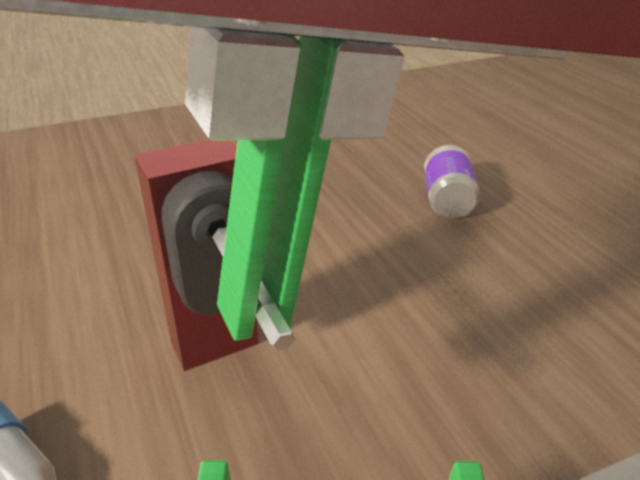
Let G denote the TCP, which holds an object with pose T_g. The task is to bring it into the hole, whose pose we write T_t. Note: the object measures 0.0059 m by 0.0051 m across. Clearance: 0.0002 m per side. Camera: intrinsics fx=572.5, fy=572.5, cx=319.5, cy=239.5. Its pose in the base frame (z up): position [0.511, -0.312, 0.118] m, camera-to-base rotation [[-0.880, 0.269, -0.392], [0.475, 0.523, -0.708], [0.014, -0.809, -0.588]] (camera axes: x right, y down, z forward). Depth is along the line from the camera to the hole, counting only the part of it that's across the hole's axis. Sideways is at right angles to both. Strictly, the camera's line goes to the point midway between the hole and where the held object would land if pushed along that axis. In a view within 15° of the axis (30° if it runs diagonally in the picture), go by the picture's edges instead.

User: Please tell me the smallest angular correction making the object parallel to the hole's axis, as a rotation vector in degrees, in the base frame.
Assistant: [1, 0, 3]
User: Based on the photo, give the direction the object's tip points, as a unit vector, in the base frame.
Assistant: [-0.05, -1.00, 0.01]
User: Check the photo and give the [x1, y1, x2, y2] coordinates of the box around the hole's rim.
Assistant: [208, 220, 229, 239]
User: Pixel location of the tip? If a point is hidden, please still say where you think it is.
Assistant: (222, 235)
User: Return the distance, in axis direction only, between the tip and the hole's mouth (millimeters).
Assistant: 2.7 mm
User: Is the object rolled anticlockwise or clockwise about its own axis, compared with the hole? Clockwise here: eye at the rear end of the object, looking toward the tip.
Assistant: clockwise
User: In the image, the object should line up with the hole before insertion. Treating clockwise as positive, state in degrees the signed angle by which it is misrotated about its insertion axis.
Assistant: +11°
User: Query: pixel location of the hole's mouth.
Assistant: (219, 230)
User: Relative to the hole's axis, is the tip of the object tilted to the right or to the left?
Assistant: right
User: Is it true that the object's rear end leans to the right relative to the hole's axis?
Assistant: no
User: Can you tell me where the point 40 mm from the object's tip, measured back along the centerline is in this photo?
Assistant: (279, 334)
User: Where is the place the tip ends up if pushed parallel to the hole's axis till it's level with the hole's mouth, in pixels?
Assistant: (219, 230)
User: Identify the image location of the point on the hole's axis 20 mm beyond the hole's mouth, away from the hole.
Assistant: (247, 271)
